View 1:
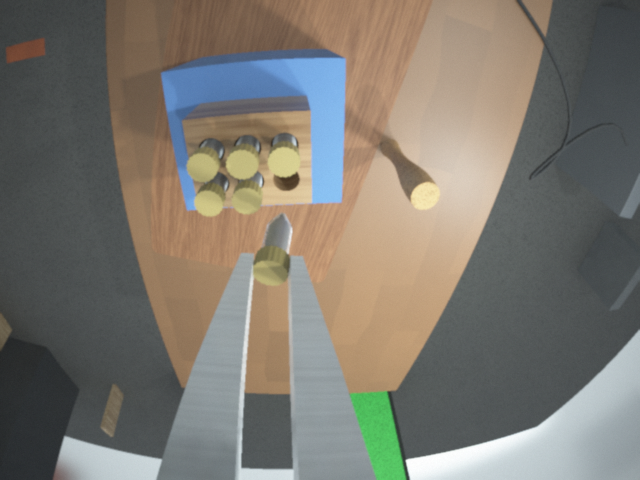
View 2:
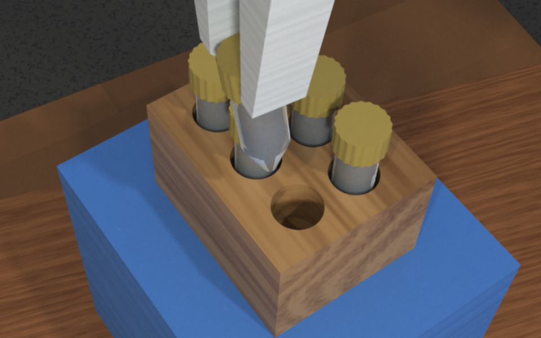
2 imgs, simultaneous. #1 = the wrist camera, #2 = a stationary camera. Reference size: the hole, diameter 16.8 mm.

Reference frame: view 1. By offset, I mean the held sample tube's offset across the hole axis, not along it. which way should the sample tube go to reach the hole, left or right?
right
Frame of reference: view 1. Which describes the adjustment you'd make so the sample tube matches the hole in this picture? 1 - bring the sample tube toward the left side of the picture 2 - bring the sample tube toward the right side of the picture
2
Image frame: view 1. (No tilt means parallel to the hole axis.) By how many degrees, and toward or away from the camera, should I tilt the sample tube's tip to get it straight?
5 degrees, away from the camera.
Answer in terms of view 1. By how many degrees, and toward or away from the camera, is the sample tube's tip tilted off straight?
5 degrees, toward the camera.
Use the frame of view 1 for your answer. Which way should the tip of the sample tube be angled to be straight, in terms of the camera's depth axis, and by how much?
Away from the camera, 5°
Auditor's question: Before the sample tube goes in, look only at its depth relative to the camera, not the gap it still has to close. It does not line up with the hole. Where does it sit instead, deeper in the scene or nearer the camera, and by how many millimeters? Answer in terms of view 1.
Deeper in the scene, 9.8 mm
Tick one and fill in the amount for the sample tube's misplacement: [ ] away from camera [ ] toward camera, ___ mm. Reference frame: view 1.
Away from camera, 9.8 mm
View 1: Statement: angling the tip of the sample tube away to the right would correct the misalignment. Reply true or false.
false
